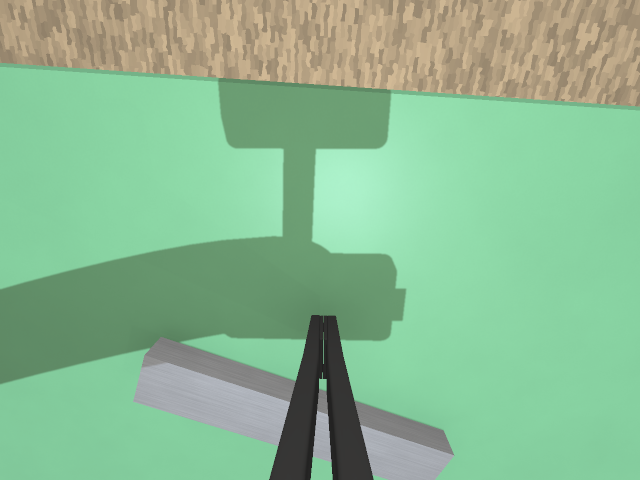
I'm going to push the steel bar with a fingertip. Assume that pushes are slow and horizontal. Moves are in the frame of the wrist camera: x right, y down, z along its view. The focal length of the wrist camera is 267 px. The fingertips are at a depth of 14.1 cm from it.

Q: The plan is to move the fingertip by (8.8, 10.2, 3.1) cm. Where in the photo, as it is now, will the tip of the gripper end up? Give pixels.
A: (459, 476)

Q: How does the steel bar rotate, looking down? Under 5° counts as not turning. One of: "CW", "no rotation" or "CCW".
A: CW

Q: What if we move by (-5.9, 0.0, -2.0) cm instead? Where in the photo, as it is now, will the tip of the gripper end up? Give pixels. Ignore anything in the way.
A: (193, 349)
